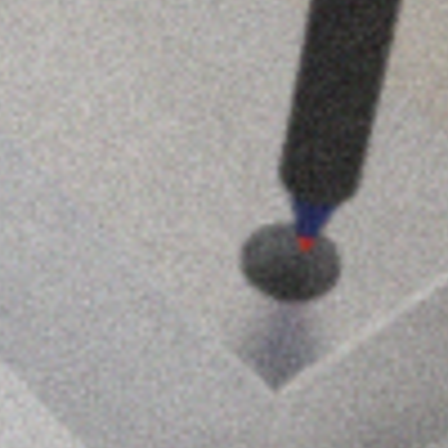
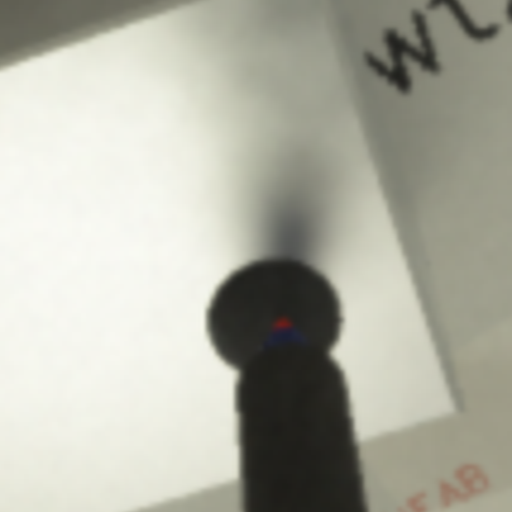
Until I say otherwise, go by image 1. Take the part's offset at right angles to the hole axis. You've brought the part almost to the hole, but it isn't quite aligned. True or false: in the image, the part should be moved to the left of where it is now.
True
